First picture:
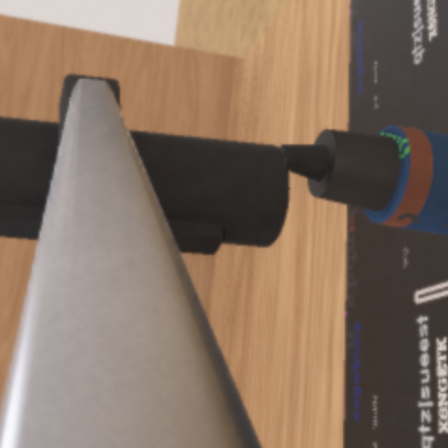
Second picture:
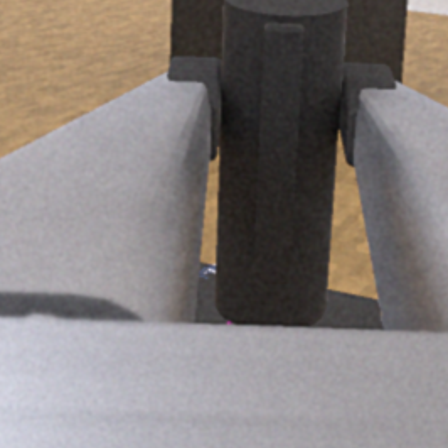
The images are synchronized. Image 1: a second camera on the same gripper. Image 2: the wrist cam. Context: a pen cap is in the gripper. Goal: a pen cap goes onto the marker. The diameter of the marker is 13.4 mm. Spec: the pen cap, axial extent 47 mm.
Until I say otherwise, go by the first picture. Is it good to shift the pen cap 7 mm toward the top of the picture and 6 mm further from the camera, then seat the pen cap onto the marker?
No. Tilt the pen cap's tail end 4° toward the top of the picture and 4° further from the camera, pivoting on its leading end. Then make that move, and guide it straight on.
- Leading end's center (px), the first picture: (270, 196)
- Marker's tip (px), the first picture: (280, 156)
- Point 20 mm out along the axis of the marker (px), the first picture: (166, 136)
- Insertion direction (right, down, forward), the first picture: [0.98, 0.17, 0.05]
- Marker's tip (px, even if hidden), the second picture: (270, 291)
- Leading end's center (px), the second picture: (270, 303)
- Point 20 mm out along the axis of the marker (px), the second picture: (276, 171)
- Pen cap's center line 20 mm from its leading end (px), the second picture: (276, 180)
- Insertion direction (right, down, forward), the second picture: [-0.04, 0.98, 0.20]
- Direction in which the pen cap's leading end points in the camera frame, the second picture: [-0.04, 0.96, 0.29]
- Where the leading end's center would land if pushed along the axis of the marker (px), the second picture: (269, 318)
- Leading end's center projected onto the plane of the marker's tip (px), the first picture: (284, 198)
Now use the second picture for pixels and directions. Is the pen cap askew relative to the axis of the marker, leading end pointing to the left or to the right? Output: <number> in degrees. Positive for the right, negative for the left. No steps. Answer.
0
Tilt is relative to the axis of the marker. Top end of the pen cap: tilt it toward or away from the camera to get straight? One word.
away
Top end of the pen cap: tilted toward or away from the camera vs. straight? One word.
toward
